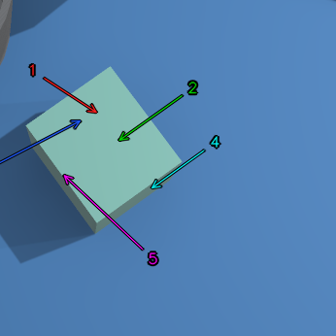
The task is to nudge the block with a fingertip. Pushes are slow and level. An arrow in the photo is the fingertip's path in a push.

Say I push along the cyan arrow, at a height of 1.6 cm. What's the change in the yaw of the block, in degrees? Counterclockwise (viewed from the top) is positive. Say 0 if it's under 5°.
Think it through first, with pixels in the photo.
The push goes from [203, 150] to [152, 187].
In the photo, it goes mostly left.
The center of mass is at [102, 154]. Projected to the push's height, it's at [101, 158].
The push's line passes below the center of mass.
Pushing left, below the center of mass, turns it clockwise.
Answer: -24
